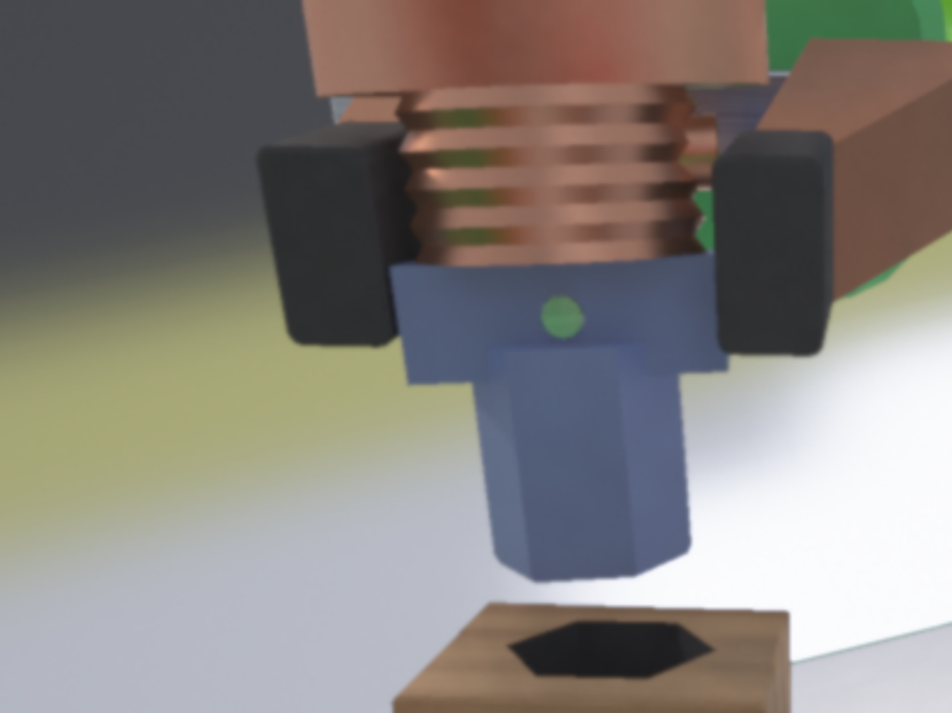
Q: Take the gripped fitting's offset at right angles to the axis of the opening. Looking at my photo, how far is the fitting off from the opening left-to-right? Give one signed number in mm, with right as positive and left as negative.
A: -1.1 mm
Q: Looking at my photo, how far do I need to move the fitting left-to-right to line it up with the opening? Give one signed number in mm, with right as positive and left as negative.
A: +1.1 mm
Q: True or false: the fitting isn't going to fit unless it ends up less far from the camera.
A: True
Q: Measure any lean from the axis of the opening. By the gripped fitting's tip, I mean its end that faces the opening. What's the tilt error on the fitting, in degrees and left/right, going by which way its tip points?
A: 3° right
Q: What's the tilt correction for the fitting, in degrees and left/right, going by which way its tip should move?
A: 3° left
